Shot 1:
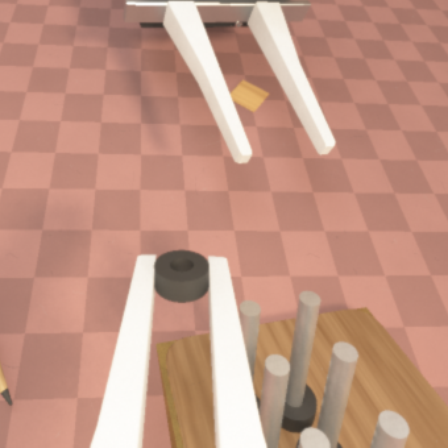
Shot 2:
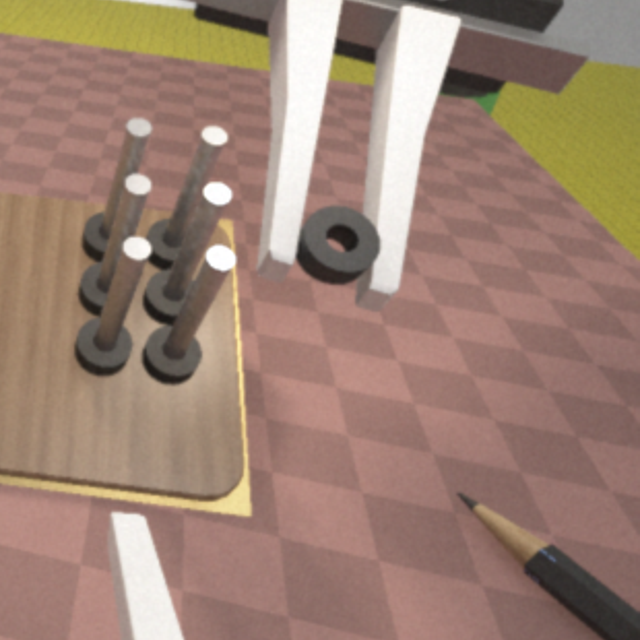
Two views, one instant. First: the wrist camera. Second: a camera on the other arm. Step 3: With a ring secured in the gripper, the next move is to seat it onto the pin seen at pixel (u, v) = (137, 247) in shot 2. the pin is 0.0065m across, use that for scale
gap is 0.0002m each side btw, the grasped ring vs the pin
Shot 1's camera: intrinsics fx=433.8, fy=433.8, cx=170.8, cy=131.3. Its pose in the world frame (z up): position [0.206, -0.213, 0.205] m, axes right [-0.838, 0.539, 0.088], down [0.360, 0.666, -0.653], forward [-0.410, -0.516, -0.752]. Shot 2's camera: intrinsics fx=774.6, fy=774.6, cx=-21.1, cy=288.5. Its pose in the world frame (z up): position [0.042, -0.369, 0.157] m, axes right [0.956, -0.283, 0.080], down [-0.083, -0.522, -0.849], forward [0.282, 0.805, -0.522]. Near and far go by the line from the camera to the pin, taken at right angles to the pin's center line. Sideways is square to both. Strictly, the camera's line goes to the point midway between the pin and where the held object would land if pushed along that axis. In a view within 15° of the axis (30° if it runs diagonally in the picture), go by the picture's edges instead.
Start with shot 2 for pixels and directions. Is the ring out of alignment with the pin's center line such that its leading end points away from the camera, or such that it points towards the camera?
Away
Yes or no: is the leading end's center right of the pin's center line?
Yes
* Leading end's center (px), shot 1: x=181, y=285
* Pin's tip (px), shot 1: x=309, y=298
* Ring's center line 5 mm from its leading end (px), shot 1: x=181, y=270
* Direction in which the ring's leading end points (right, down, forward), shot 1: [0.01, 0.96, 0.27]
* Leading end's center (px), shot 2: x=329, y=253
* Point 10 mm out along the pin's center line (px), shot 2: x=145, y=222
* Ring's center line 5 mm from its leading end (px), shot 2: x=338, y=242
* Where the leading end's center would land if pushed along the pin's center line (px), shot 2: x=311, y=278
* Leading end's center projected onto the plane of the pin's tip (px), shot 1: x=181, y=311
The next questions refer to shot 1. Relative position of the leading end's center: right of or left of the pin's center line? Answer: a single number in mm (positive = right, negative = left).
-39
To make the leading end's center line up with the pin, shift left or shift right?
Right
